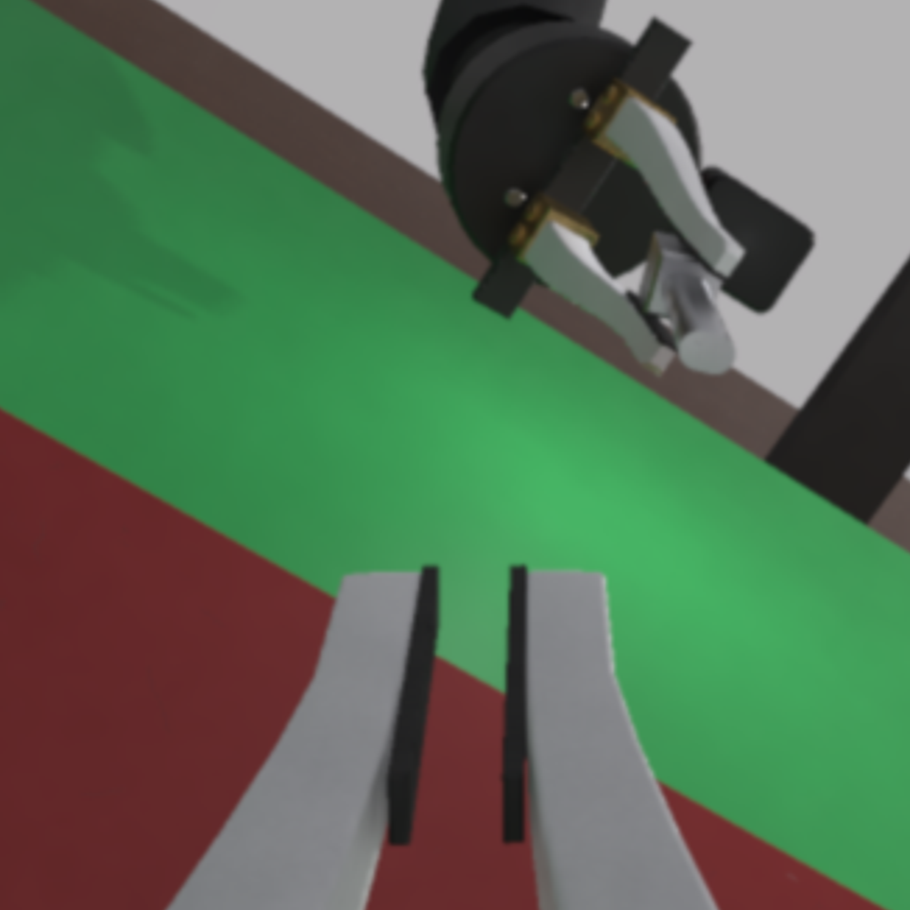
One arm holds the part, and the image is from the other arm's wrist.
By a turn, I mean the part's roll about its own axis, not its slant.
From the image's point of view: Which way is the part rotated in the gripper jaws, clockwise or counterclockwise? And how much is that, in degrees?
counterclockwise, 19 deg
